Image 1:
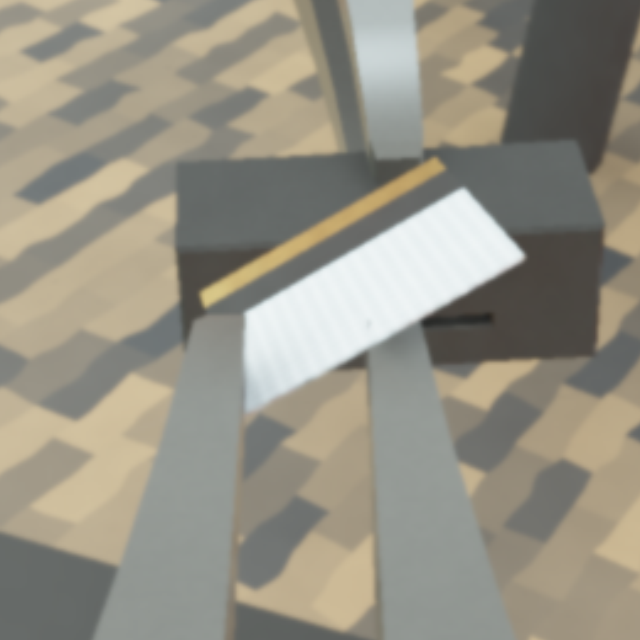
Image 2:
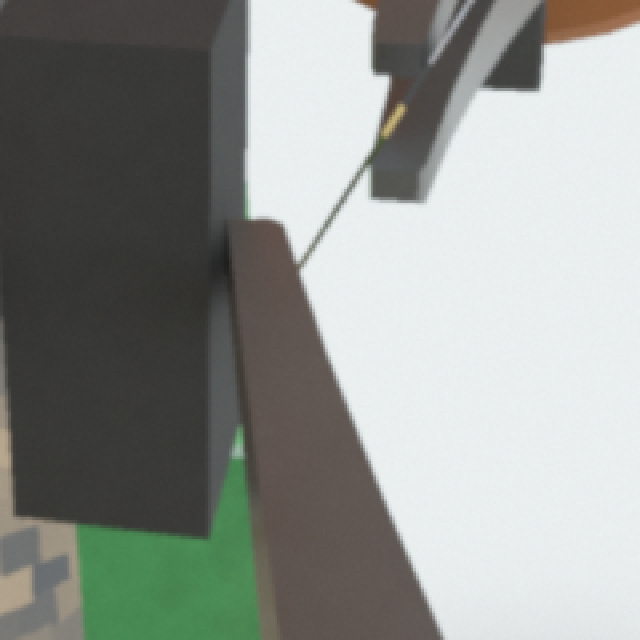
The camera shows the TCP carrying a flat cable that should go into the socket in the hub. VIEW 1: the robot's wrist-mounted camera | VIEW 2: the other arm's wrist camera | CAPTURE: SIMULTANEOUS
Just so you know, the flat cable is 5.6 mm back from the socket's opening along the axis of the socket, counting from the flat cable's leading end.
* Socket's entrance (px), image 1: (362, 327)
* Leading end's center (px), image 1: (318, 227)
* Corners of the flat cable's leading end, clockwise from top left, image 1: (205, 289), (430, 160), (432, 164), (207, 294)
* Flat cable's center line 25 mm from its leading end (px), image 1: (373, 322)
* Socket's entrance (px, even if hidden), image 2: (121, 213)
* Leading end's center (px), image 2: (319, 236)
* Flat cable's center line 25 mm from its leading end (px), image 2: (429, 65)
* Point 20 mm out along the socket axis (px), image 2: (172, 90)
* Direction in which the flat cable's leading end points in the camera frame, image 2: [-0.44, 0.58, -0.68]
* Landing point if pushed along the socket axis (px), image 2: (310, 275)
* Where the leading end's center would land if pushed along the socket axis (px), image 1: (315, 194)
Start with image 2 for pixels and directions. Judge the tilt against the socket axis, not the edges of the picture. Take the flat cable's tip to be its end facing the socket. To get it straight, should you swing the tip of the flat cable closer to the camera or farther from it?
closer
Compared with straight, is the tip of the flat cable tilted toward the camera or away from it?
The tip is tilted 10.1° away from the camera.
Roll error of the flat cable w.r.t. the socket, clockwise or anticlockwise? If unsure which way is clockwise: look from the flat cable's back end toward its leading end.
Anticlockwise
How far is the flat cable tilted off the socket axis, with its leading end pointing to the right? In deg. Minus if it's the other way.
-11.6
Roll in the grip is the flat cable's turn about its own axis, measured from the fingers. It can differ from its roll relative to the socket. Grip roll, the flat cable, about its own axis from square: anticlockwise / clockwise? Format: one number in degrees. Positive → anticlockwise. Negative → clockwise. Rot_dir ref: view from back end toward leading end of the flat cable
28.7
